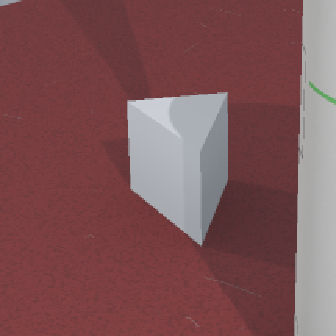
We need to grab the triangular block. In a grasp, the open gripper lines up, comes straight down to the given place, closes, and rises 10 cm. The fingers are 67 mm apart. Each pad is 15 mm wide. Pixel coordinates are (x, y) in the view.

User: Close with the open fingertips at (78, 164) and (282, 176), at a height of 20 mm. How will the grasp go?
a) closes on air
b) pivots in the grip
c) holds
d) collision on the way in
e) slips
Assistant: c
